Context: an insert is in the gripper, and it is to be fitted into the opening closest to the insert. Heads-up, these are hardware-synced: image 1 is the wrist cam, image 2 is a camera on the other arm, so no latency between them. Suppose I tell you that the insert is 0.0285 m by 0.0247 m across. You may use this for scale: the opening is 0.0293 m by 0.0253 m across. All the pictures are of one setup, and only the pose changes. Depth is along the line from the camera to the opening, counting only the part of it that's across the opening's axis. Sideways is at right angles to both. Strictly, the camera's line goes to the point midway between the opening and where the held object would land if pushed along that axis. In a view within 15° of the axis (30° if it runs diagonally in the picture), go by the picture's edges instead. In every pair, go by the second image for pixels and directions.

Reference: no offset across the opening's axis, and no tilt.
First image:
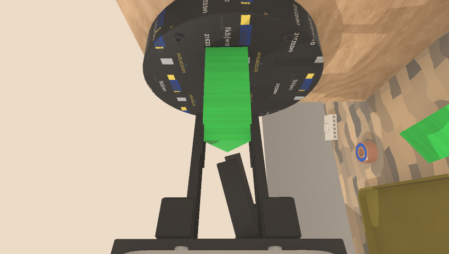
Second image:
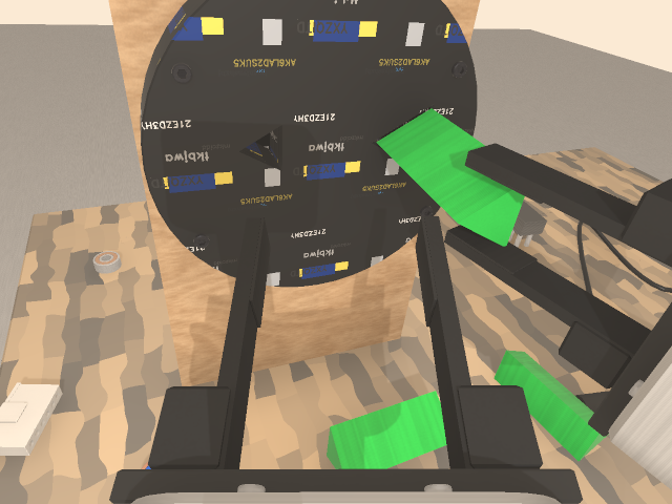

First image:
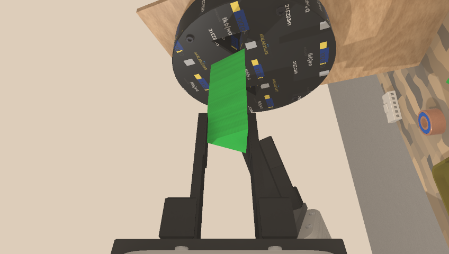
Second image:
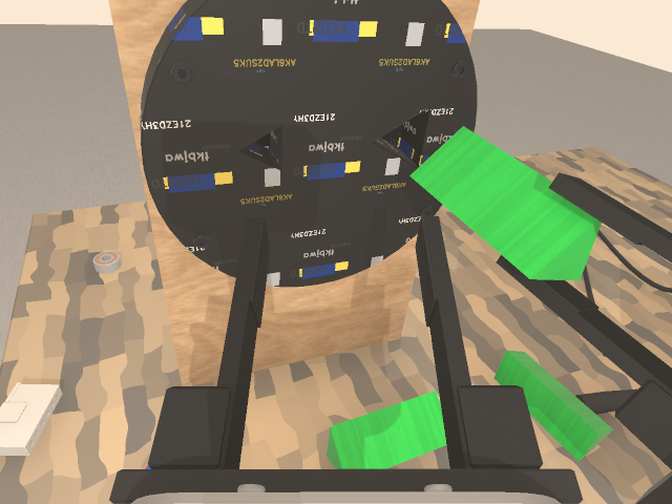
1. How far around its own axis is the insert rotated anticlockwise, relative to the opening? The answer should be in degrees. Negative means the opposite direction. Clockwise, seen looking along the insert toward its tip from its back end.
12
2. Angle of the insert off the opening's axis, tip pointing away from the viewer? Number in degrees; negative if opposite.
-6
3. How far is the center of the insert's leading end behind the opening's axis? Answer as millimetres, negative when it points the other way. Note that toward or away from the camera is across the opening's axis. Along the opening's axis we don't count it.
2.6
